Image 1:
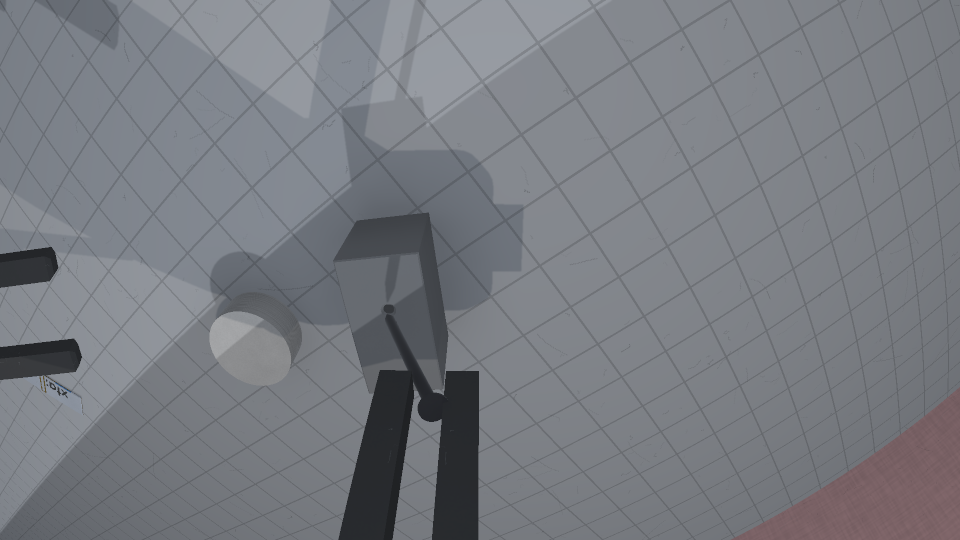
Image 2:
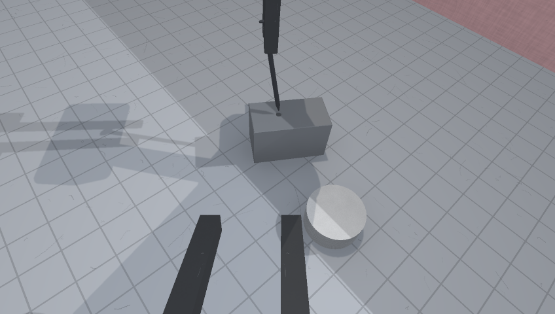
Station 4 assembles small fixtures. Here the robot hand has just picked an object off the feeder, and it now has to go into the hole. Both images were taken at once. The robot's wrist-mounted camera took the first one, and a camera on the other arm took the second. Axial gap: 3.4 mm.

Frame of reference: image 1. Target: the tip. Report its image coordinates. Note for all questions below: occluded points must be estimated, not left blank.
(387, 314)
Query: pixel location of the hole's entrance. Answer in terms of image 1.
(388, 310)
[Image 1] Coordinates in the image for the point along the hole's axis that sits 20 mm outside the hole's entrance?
(380, 336)
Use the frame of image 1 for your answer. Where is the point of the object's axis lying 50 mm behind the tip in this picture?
(412, 366)
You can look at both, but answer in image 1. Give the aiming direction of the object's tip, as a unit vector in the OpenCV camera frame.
[-0.34, -0.27, 0.90]
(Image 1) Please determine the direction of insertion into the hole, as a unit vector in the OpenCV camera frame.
[0.00, -0.45, 0.89]
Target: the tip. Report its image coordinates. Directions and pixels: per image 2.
(278, 111)
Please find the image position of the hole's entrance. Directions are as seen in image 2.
(278, 113)
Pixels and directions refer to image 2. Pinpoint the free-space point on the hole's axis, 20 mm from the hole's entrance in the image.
(279, 97)
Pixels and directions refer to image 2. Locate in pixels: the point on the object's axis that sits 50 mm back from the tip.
(270, 56)
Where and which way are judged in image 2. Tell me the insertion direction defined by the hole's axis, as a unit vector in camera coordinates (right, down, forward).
[-0.06, 0.59, 0.80]
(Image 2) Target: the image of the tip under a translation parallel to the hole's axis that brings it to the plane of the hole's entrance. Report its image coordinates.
(278, 113)
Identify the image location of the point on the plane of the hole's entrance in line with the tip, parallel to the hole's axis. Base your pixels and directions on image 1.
(388, 310)
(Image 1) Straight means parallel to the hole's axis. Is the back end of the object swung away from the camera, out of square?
No
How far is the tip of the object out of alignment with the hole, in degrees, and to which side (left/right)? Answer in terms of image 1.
15 degrees, left
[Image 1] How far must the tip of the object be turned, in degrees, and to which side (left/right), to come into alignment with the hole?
15 degrees, right
